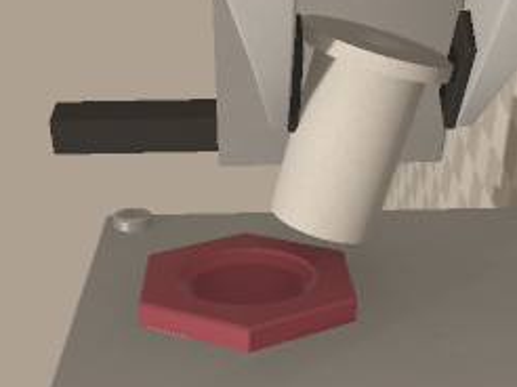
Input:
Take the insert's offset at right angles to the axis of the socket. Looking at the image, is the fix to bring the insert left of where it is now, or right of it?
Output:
The fix is to bring it left.
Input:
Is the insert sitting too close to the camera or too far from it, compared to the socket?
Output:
Too far
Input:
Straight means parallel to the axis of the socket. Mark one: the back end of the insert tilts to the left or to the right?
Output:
right
